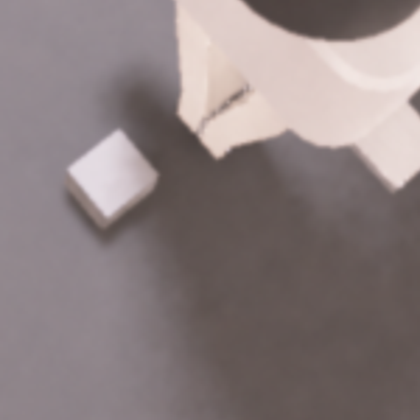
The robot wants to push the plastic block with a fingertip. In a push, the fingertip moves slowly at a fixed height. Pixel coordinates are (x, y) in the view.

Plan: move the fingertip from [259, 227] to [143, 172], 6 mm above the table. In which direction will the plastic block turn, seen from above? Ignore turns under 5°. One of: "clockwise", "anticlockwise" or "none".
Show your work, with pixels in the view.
In the view, it goes mostly left.
The center of mass is at [110, 179]. Projected to the push's height, it's at [109, 183].
The push's line passes above the center of mass.
Pushing left, above the center of mass, turns it counterclockwise.
Answer: anticlockwise
